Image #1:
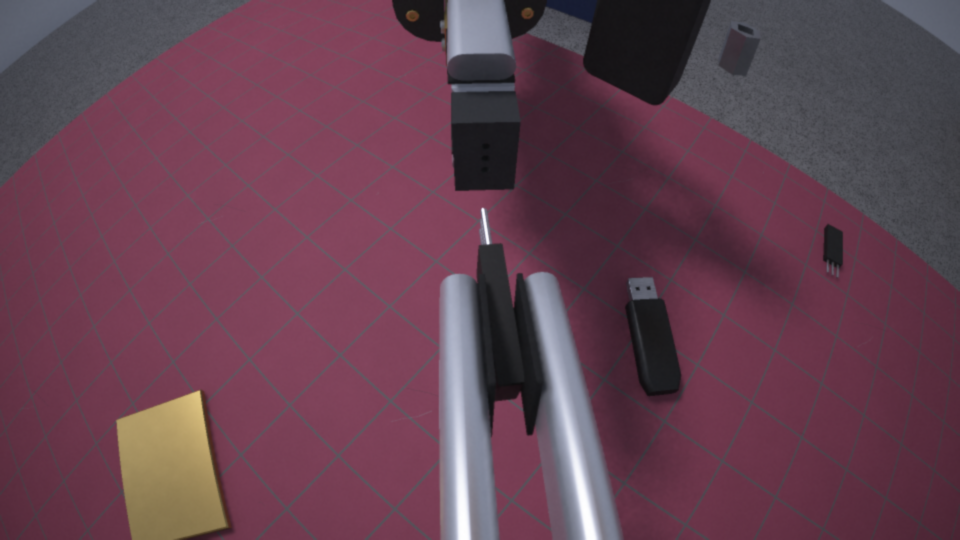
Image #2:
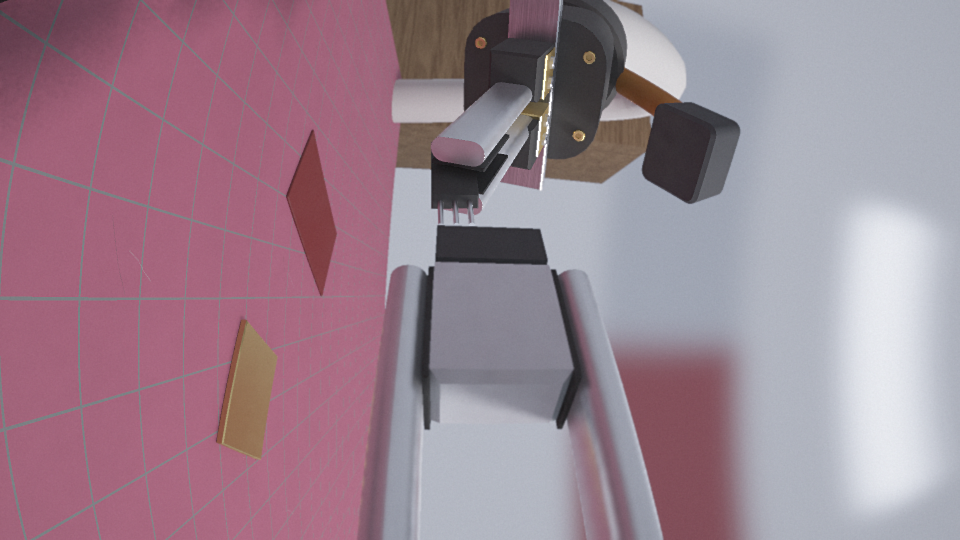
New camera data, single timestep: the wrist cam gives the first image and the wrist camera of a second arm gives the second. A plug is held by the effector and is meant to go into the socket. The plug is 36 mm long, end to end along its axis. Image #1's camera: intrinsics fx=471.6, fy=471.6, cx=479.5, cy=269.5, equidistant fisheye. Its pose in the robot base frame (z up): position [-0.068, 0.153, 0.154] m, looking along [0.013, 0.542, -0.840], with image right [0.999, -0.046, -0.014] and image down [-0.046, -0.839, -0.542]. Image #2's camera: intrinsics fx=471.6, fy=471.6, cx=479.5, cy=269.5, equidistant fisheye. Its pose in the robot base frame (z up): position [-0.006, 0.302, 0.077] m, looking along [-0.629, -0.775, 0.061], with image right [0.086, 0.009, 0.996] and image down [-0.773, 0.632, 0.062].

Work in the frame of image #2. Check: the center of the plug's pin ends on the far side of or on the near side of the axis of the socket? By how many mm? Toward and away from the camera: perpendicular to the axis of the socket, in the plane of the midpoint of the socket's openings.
far side, 0.5 mm
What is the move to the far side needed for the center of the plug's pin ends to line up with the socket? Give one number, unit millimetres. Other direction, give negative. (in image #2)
-0.5
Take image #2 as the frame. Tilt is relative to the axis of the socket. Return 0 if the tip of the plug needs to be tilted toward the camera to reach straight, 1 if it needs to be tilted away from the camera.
0
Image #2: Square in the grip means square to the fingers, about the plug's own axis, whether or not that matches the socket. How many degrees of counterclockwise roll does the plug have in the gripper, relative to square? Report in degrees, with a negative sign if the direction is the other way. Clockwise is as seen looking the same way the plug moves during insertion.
0
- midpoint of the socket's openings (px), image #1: (485, 158)
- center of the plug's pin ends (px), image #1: (482, 220)
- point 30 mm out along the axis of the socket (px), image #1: (494, 282)
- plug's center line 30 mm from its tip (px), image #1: (503, 360)
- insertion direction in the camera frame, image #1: [-0.05, -0.86, 0.52]
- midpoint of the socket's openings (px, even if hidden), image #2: (486, 253)
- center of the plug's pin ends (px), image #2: (456, 225)
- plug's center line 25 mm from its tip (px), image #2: (452, 167)
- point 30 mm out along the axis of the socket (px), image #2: (480, 183)
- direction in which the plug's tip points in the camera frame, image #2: [0.08, 0.69, -0.72]
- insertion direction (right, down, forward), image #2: [0.04, 0.63, -0.77]
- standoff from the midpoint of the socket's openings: 11.7 mm
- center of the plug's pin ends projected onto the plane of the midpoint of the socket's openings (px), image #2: (456, 257)
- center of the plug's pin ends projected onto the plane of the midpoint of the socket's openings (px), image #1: (480, 178)
